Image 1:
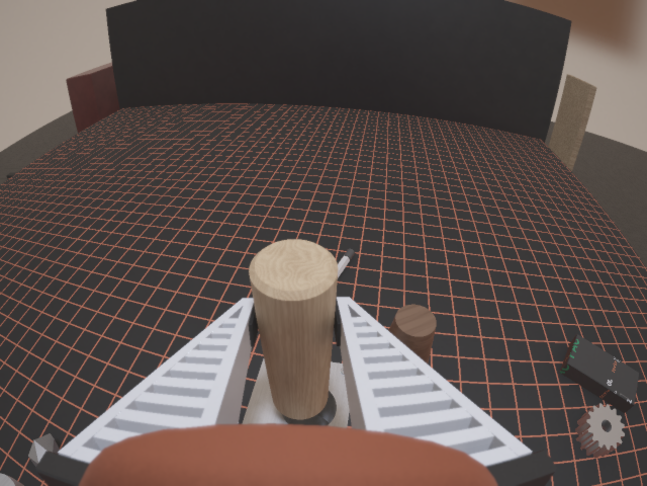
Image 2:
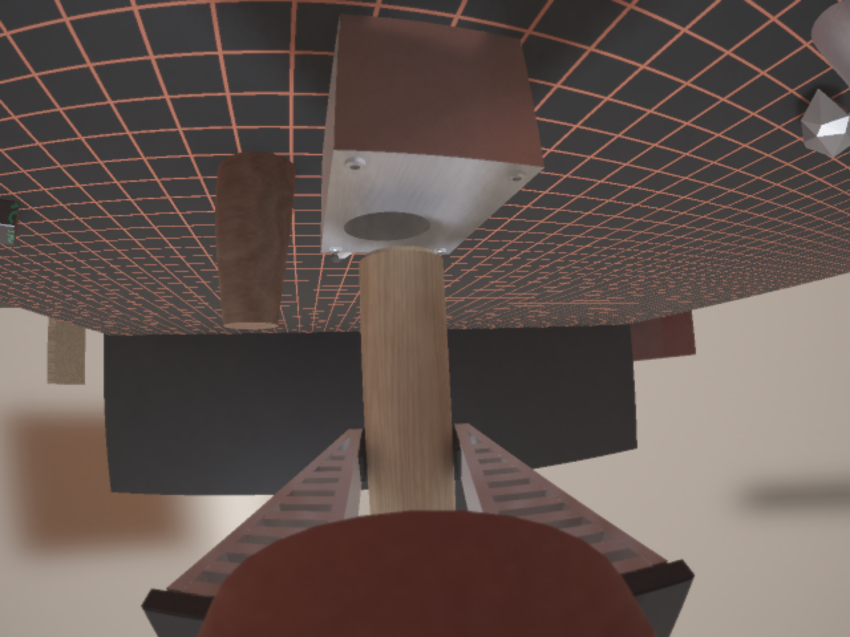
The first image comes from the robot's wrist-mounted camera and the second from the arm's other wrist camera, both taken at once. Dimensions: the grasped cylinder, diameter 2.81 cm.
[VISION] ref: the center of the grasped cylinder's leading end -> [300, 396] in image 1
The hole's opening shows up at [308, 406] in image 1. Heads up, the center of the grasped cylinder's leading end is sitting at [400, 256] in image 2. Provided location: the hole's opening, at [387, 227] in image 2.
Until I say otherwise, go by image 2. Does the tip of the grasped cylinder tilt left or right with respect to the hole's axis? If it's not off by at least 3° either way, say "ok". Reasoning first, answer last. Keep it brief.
Tip at [400, 256]
50 mm back along its center line: [407, 407]
If it were straight, that would be at [407, 407]
The difference has a component of 0.5 px left
At about 3.1 px/mm, that's 0.5 / 3.1 = 0.2 mm
Its rear end leans asin(0.2 / 50) = 0° that way
Answer: ok

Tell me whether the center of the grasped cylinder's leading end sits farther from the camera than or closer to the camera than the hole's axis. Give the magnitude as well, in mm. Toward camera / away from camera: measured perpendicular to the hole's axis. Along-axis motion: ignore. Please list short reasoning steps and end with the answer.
Image 2: tip at [400, 256], hole at [387, 227]
Image 1: tip at [300, 396], hole at [308, 406]
Let g be the gap along the axis, d the offset away from image 2's camera, and s the offset to the right in image 2
s ≈ 4.2 mm
In image 2 it looks 10.0 mm out along the axis: 0.94 g + 0.33 d = 10.0
In image 1 it looks 5.5 mm out along the axis: 0.42 g + 0.91 d + 0.01 s = 5.5
Solving: g = 10.2 mm, d = 1.3 mm
Answer: Farther, 1.3 mm

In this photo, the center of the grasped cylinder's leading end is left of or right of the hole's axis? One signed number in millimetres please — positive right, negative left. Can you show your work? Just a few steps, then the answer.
Tip at [400, 256], hole at [387, 227]
Gap along the axis ≈ 10.2 mm
Pushed straight in, it lands at [399, 228]
Its miss has a component of 12.4 px right
Scale that way ≈ 2.94 px/mm
Offset = 12.4 / 2.94 = 4.2 mm
Answer: 4.2

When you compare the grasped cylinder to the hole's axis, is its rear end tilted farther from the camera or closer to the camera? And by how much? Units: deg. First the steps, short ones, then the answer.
If it were straight, the grasped cylinder would be seen about 74° from end-on
It's seen about 74° from end-on
Its rear end leans 74 - 74 = 0°
Answer: 0°
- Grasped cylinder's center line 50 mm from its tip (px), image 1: [296, 339]
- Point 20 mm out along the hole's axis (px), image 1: [308, 389]
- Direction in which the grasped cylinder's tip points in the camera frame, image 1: [-0.03, 0.79, 0.62]
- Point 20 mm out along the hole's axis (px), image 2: [389, 284]
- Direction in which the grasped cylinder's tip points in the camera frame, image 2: [-0.05, -0.99, 0.14]
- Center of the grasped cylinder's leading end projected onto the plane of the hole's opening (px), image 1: [300, 404]

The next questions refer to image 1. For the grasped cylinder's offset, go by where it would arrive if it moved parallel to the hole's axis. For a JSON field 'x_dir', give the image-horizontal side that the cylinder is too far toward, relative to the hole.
left

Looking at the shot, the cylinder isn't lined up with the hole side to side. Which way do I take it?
Right
